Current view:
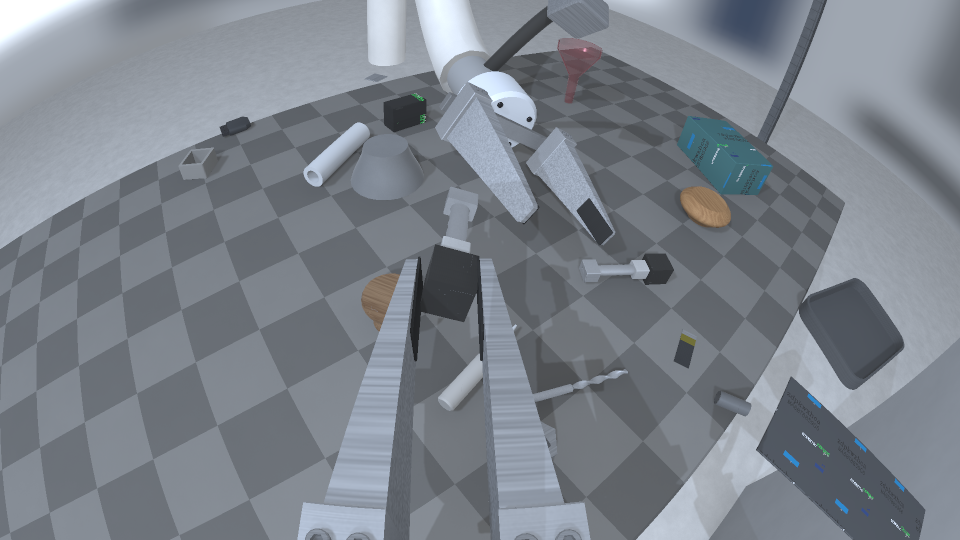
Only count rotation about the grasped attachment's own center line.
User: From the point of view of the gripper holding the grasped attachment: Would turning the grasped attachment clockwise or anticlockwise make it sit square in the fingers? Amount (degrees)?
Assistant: anticlockwise, 16 degrees
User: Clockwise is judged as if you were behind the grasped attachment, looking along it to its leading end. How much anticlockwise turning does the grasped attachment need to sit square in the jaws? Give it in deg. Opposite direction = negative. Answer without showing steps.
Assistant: 16
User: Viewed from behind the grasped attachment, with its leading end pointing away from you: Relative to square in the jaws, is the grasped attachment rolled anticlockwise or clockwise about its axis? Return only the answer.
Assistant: clockwise
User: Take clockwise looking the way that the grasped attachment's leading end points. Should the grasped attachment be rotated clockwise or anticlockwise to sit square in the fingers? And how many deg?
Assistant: anticlockwise, 16 degrees
